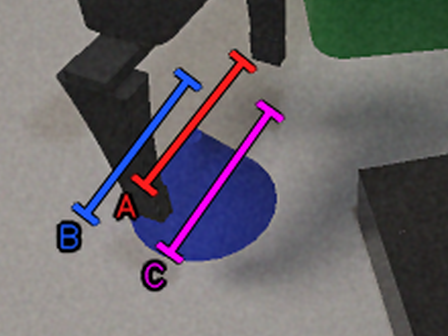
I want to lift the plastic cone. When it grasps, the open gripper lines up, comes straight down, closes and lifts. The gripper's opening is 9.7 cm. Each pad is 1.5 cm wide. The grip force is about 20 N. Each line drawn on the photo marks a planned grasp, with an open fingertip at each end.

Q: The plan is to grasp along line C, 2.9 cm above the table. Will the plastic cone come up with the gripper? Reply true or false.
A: false
